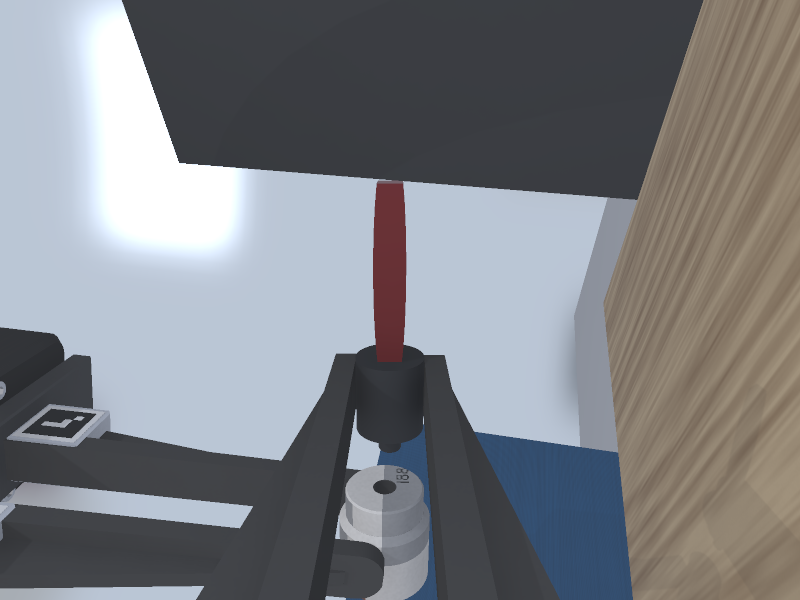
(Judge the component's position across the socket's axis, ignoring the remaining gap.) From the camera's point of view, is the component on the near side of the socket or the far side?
The near side.

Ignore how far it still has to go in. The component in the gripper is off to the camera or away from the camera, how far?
To the camera, 3 mm.

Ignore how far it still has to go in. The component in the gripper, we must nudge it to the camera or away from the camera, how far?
Away from the camera, 3 mm.

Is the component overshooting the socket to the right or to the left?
right

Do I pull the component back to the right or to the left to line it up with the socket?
left
